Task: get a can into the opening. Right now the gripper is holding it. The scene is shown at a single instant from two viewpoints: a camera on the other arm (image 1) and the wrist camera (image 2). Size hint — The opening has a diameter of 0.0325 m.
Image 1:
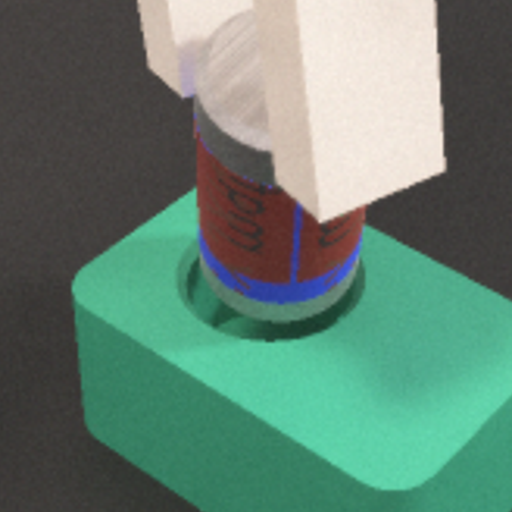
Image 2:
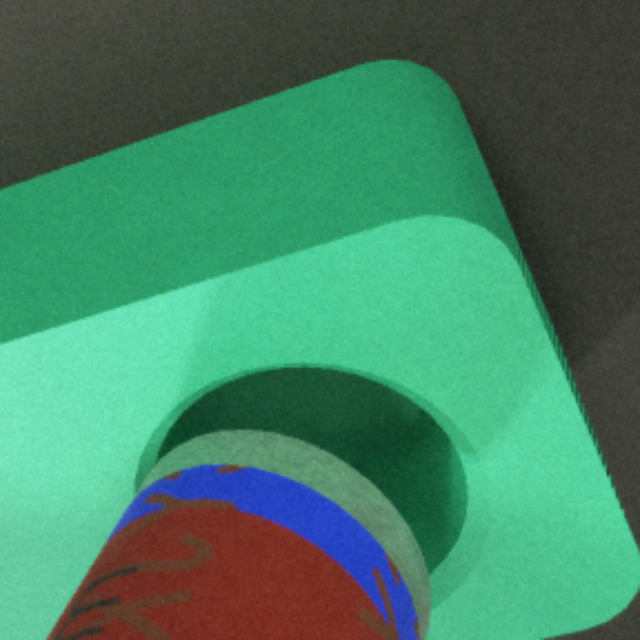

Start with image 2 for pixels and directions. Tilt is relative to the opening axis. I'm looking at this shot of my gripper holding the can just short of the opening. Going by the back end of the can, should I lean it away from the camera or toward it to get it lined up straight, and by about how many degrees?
Away from the camera, 9°
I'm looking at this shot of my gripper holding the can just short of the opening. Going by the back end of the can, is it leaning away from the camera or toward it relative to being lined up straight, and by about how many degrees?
Toward the camera, 9°
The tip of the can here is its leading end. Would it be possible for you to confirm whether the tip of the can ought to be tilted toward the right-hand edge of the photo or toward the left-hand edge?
It ought to be tilted toward the left-hand edge.
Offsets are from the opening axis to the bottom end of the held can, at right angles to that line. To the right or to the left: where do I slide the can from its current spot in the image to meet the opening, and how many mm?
To the right, 3.3 mm
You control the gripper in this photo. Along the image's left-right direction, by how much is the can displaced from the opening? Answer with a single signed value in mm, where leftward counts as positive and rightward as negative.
+3.3 mm
